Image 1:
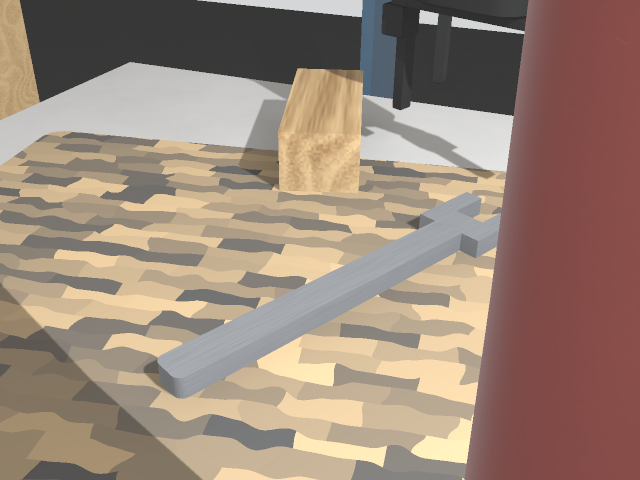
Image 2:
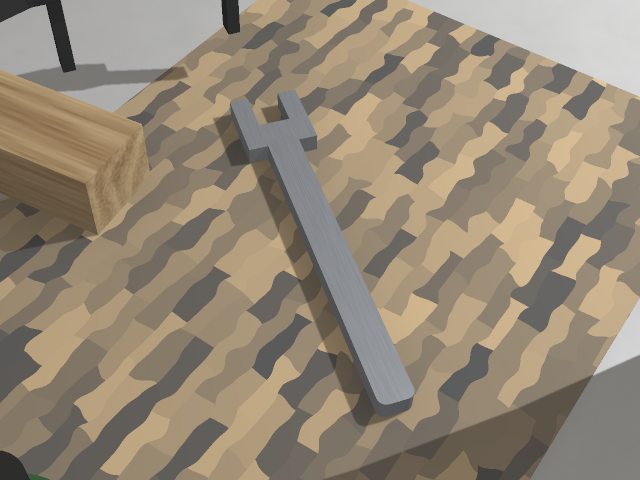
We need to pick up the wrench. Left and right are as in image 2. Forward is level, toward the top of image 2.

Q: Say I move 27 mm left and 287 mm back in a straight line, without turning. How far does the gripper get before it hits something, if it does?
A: About 25 mm
